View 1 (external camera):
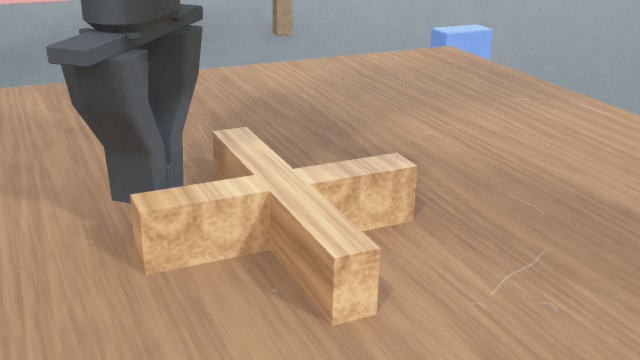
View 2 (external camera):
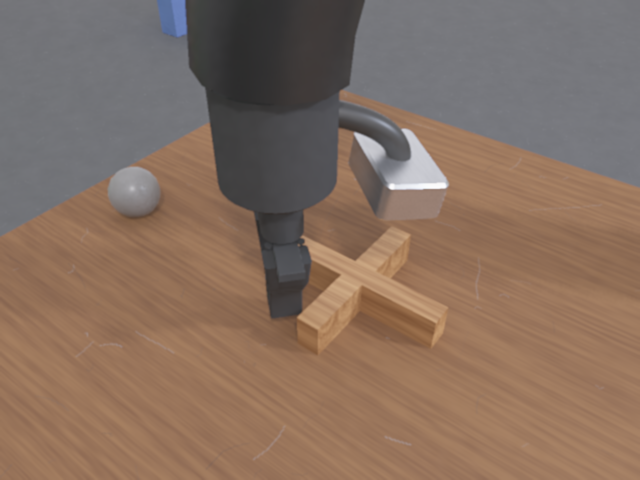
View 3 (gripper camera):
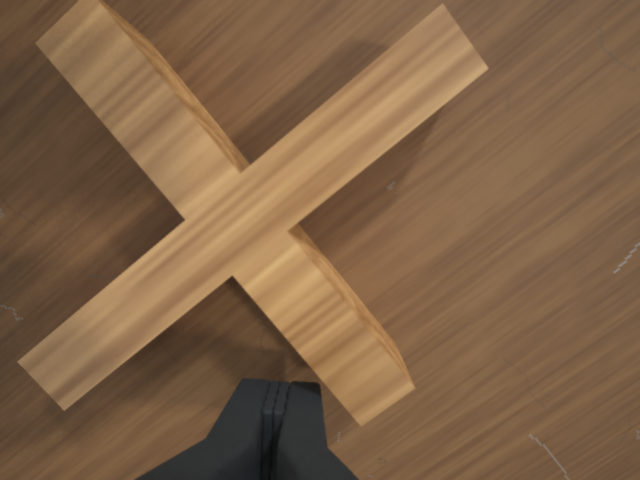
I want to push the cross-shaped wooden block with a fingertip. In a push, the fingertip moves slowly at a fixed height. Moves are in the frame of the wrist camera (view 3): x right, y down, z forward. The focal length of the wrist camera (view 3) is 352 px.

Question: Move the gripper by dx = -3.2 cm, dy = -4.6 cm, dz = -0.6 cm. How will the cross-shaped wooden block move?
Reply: It slides, and turns clockwise by about 25° (seen from above).

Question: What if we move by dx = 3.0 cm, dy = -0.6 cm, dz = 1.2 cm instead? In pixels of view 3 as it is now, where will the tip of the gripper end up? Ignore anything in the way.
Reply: [379, 378]

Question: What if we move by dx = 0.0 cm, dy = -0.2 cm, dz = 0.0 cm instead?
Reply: [279, 408]
